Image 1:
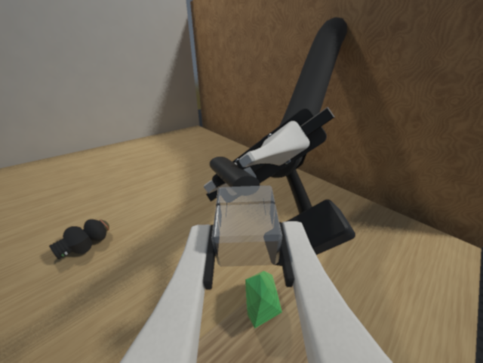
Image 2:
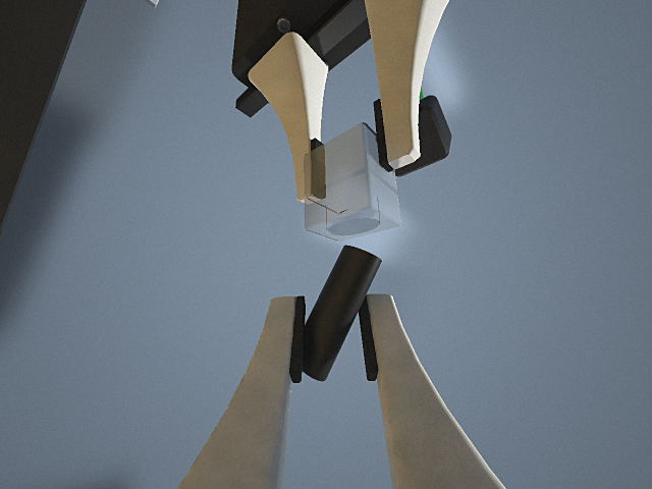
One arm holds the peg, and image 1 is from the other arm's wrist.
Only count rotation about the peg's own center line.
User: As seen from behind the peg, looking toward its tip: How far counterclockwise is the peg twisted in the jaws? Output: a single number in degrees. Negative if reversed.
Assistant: -27
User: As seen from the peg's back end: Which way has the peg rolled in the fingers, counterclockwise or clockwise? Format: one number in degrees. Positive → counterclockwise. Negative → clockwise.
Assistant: -27
